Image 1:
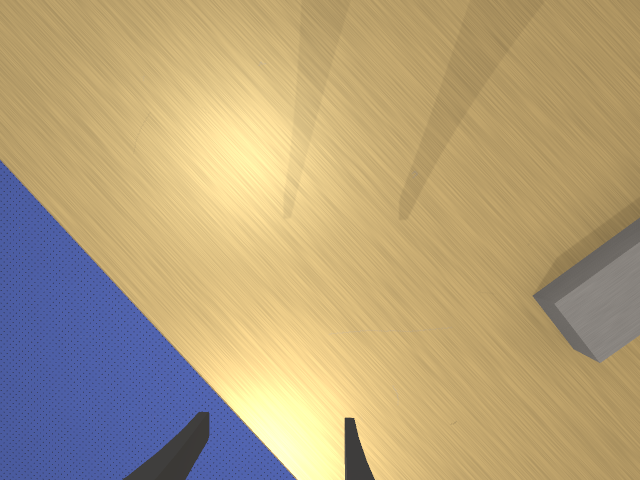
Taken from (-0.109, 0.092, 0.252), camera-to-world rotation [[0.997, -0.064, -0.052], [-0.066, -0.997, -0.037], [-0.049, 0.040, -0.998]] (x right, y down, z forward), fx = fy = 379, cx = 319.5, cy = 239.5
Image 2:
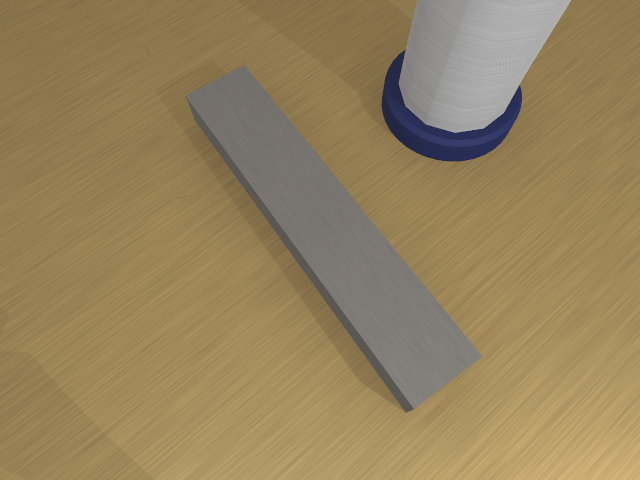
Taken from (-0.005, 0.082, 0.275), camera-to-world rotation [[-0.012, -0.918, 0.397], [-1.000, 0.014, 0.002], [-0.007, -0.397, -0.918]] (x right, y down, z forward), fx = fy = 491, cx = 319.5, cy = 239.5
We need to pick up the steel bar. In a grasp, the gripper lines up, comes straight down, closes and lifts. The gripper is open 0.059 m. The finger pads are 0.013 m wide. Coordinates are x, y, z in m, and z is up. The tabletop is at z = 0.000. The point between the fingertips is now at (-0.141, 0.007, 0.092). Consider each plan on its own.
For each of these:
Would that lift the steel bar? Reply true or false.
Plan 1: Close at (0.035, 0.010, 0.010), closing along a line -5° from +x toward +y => false
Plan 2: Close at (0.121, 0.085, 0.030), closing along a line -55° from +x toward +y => false
